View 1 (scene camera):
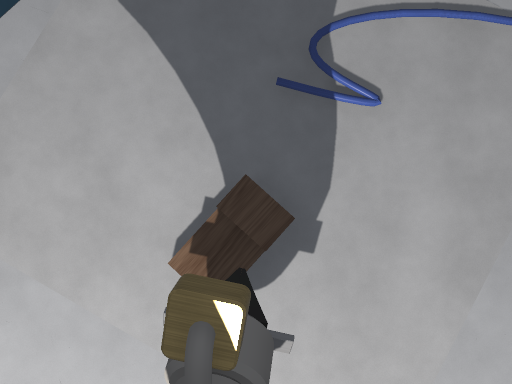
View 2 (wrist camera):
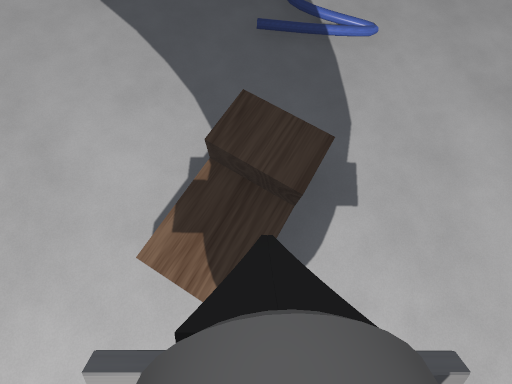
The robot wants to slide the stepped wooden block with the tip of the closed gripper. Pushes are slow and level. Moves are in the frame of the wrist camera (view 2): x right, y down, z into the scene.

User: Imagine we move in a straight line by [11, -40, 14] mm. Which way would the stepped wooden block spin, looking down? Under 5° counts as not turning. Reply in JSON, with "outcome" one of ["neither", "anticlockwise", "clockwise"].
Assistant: {"outcome": "anticlockwise"}

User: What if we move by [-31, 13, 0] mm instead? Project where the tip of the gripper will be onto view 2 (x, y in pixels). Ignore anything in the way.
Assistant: [198, 276]

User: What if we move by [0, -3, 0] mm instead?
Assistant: [265, 241]
